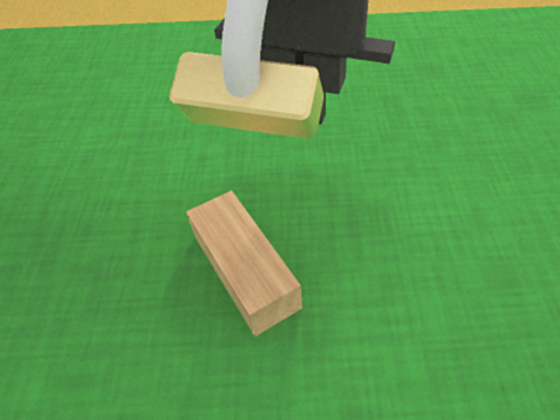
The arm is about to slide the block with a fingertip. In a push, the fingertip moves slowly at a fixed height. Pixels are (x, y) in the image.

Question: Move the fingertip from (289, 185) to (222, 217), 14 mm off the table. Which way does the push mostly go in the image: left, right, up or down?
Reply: left

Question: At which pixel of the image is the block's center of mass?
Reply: (242, 258)

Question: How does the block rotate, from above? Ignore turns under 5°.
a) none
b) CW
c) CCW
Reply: c
